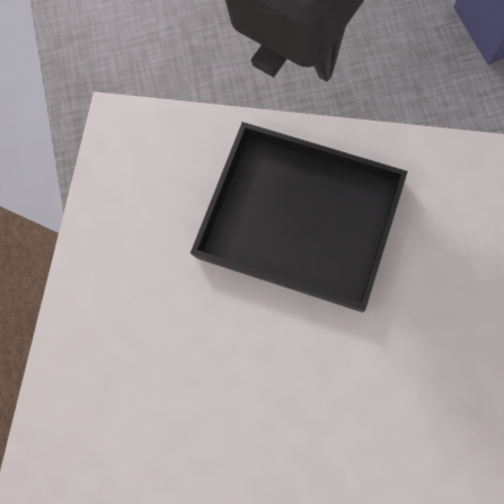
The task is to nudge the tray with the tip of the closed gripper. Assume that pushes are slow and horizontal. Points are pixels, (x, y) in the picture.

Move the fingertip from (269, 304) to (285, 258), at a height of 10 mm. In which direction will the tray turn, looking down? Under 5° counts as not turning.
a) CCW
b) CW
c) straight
c
